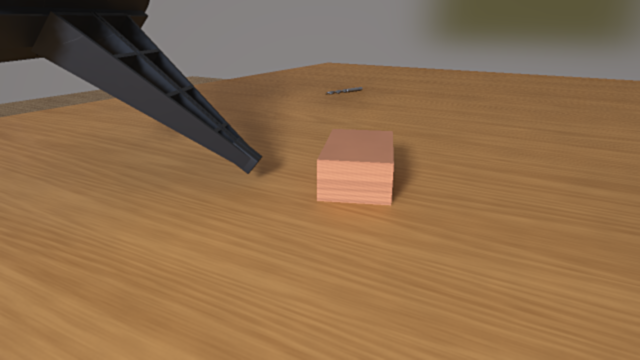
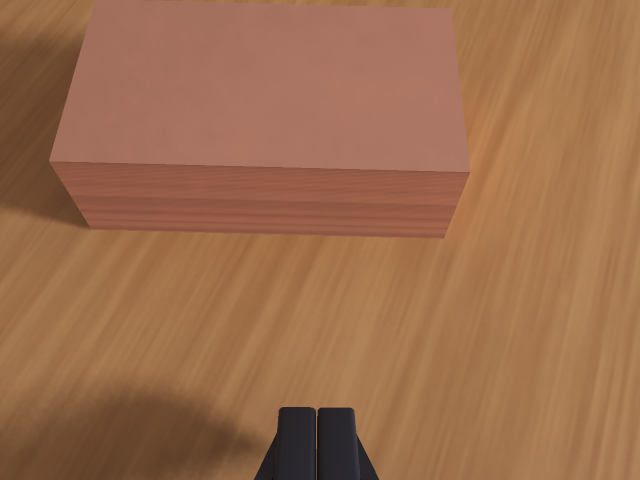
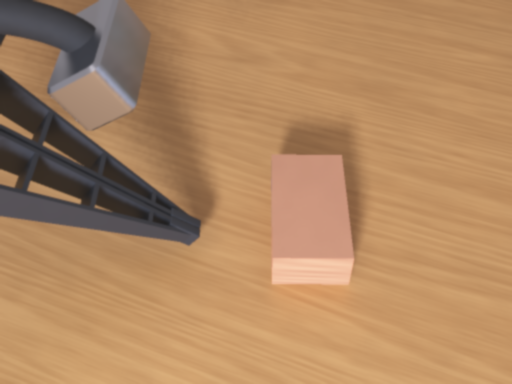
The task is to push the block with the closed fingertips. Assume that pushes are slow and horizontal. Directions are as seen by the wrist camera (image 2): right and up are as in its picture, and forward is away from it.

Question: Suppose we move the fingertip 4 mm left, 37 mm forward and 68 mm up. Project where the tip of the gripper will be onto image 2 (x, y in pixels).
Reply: (299, 60)

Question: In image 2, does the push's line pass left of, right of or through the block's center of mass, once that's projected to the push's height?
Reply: Right of it

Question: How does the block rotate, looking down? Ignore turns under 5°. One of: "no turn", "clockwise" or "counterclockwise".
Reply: counterclockwise
